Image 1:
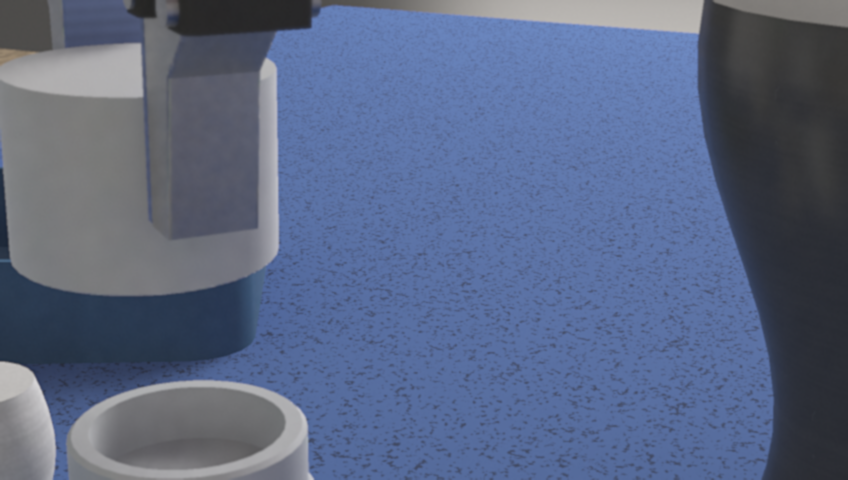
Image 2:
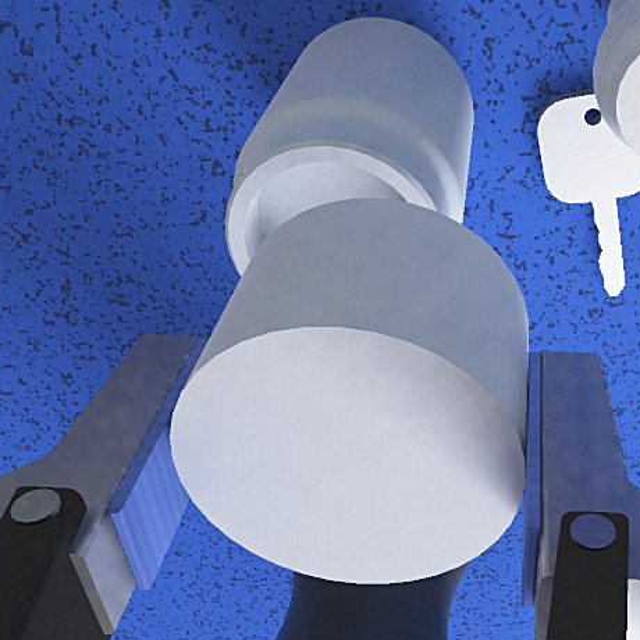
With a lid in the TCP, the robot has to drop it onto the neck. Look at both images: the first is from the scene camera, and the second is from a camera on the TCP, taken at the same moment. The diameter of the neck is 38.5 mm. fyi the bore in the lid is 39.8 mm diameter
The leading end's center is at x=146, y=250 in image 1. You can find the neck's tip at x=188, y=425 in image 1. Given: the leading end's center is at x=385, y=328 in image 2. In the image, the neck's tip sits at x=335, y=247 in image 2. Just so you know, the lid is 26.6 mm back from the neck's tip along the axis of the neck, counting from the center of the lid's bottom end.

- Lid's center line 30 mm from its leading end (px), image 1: x=138, y=68
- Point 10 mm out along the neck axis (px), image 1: x=185, y=368
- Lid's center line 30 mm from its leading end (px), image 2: x=349, y=471
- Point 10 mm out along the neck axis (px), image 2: x=325, y=277
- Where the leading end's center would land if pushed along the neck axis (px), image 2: x=404, y=240
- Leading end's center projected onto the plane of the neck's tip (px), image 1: x=155, y=400
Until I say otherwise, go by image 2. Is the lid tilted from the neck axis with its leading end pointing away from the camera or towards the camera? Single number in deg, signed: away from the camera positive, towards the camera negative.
-1
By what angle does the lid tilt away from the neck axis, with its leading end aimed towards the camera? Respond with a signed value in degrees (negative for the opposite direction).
1
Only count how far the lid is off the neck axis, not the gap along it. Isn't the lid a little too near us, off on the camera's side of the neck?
Yes
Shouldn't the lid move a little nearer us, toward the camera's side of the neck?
No
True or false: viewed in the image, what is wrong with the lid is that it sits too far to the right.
True
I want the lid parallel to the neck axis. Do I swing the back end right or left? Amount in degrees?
Right, 1°
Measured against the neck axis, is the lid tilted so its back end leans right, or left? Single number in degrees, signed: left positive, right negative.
1
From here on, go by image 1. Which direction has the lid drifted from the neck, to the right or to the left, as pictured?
It has drifted to the left.
